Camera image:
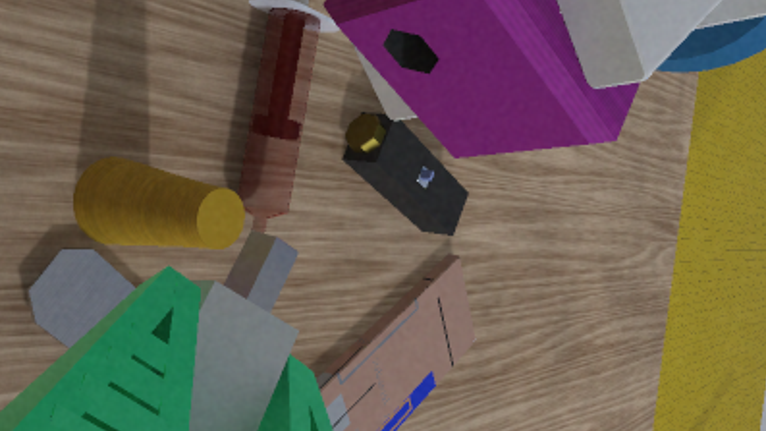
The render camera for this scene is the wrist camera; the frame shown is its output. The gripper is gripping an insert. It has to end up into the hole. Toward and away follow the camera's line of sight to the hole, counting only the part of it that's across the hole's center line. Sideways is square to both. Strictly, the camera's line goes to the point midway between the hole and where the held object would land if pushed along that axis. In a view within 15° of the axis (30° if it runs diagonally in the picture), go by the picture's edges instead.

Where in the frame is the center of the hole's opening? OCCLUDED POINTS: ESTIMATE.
[410, 52]

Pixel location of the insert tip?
[273, 244]

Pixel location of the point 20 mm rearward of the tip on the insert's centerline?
[196, 404]

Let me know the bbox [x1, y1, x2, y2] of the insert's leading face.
[249, 230, 298, 258]

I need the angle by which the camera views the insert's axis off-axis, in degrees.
74°

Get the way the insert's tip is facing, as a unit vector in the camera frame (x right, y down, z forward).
[0.34, -0.86, 0.37]

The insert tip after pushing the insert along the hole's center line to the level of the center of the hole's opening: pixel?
[381, 64]

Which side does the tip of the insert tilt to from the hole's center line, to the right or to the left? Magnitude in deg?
left, 5°

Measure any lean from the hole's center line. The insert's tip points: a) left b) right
a

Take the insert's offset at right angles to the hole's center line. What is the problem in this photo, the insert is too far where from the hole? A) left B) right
A

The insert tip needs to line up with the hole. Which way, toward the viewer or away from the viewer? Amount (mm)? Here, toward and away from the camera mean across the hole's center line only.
toward, 5.9 mm

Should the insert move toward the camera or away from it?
toward

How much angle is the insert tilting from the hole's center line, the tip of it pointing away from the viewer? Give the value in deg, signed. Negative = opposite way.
-3

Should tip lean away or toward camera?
away
